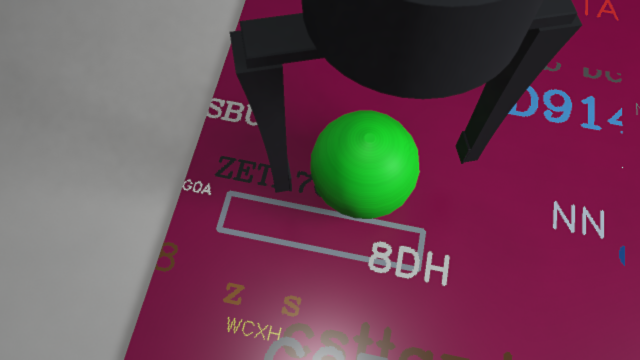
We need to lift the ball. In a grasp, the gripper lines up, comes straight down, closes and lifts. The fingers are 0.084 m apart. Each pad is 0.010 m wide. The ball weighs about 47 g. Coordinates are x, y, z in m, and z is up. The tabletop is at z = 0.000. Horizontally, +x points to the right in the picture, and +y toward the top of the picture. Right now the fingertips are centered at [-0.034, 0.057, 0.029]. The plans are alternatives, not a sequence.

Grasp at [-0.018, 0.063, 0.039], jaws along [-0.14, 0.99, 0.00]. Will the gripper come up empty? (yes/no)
yes

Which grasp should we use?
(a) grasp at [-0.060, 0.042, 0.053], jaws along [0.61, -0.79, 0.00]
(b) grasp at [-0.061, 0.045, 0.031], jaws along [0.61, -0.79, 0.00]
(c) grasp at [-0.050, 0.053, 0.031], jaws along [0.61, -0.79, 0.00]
(c)

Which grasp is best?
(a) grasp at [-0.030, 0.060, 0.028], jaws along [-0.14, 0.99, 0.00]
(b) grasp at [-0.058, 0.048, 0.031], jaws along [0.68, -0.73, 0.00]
(a)

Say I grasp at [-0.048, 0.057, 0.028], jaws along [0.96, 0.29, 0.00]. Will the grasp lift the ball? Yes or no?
Yes

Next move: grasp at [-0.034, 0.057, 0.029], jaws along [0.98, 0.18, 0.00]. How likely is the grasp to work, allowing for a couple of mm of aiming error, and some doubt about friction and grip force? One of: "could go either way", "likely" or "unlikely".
likely
